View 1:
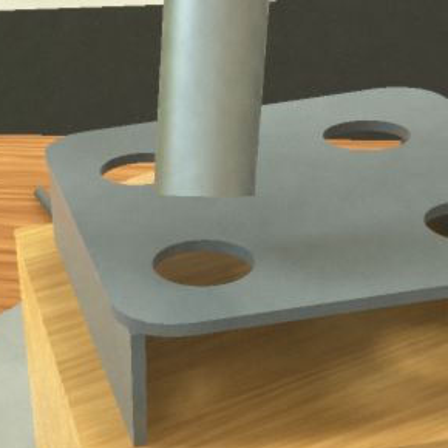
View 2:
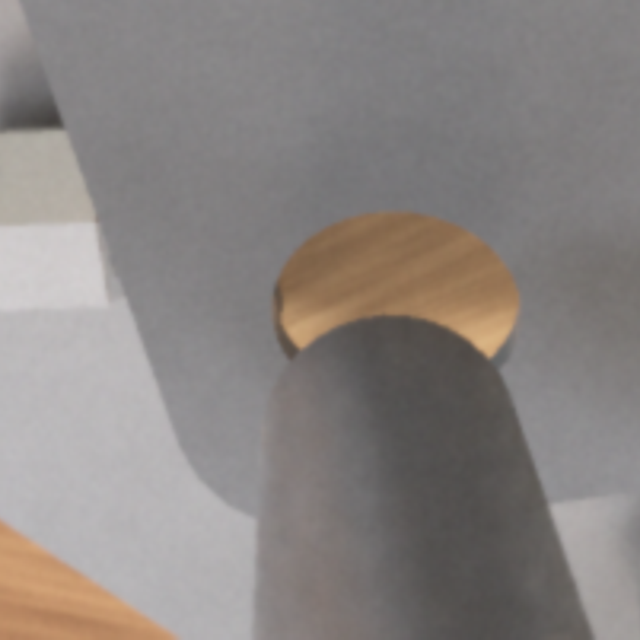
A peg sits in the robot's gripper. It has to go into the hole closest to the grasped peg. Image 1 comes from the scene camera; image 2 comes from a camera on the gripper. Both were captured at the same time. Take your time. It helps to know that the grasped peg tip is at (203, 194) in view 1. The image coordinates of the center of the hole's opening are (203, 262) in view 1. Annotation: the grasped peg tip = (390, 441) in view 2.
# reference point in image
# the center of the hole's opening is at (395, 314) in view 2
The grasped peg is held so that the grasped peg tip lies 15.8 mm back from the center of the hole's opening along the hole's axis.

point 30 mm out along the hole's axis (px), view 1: (205, 128)
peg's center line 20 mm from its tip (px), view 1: (209, 95)
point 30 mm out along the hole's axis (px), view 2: (388, 581)
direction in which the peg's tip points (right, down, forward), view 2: [-0.02, -0.07, 1.00]
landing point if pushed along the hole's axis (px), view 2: (393, 313)
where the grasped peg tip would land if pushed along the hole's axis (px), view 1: (202, 261)

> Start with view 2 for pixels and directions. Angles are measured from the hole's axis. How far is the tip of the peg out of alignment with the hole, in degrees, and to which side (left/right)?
4 degrees, left

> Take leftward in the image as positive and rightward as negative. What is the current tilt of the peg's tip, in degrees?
4°

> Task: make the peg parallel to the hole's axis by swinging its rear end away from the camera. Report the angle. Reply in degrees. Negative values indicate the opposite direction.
22

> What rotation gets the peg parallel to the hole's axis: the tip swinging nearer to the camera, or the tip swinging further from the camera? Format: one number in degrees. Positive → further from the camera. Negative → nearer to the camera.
-22

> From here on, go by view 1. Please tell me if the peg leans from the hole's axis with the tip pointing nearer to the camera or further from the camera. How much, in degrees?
22° nearer

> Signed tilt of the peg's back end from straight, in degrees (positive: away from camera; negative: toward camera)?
+22°
